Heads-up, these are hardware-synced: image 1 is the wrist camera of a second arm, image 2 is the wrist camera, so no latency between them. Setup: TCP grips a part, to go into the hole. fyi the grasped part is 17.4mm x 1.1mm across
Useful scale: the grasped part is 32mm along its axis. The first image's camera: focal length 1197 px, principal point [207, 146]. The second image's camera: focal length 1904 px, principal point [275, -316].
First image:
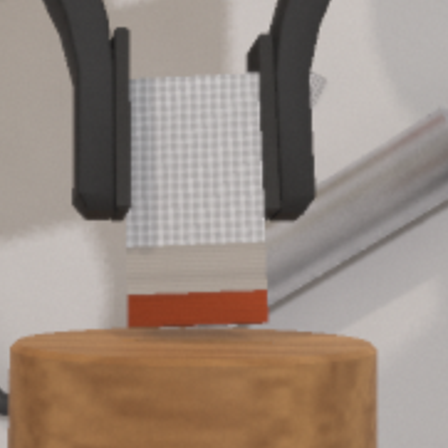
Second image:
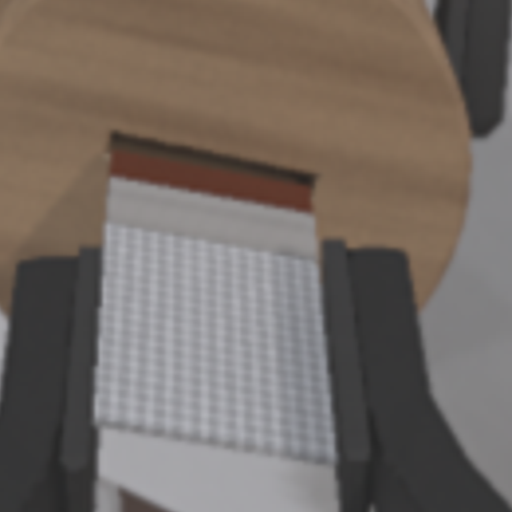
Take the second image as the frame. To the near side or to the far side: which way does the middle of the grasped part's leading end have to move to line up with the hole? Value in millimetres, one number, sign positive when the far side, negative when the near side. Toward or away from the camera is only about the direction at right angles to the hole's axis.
+0.1
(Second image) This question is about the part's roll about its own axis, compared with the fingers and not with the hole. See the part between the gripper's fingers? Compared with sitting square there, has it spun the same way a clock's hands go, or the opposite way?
It has spun the same way as a clock's hands, by 14°.
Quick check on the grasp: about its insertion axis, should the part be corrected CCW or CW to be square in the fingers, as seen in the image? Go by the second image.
CCW
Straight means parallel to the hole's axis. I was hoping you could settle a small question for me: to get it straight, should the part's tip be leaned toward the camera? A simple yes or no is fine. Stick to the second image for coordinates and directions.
No
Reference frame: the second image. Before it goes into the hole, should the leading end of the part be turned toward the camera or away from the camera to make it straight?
away
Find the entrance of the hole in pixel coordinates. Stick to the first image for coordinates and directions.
[196, 341]
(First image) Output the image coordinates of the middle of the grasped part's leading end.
[198, 325]
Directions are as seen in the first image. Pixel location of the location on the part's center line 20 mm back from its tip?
[193, 167]
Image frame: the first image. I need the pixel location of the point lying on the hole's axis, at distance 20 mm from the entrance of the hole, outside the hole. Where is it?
[198, 178]
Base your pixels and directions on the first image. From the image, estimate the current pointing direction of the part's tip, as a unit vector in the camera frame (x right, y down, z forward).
[0.03, 0.96, -0.26]
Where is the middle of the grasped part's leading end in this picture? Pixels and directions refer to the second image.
[210, 174]
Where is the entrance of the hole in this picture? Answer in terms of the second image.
[212, 165]
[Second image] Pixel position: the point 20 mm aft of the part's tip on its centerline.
[213, 327]
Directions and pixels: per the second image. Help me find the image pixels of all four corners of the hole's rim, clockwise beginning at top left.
[111, 132], [317, 176], [312, 198], [106, 154]
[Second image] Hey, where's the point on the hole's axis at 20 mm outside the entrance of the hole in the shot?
[214, 270]
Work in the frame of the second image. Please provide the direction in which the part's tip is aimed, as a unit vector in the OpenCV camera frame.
[-0.04, -0.34, 0.94]
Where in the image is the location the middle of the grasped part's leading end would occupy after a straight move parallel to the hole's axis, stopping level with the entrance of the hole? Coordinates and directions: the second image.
[210, 165]
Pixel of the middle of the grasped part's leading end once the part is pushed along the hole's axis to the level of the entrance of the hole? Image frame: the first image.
[197, 341]
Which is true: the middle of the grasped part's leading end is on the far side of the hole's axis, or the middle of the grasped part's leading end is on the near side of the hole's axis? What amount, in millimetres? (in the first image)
0.0 mm
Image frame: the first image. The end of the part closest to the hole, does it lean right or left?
It leans right.
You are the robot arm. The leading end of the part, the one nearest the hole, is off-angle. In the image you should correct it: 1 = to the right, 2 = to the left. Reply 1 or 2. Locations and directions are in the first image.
2
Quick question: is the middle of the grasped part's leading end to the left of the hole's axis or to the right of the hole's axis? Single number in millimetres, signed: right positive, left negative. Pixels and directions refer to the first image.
+0.2
